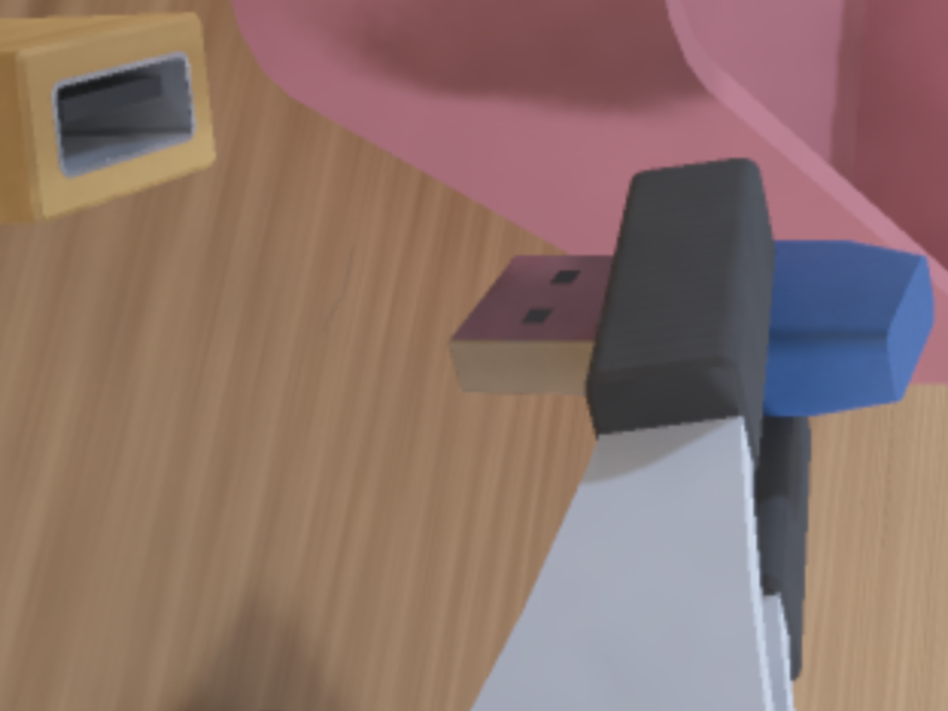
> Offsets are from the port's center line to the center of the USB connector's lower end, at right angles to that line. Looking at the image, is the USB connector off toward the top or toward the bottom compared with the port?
It's off toward the bottom of the image.
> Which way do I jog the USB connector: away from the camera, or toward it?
toward
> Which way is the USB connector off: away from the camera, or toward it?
away
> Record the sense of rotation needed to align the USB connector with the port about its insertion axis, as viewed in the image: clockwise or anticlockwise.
clockwise
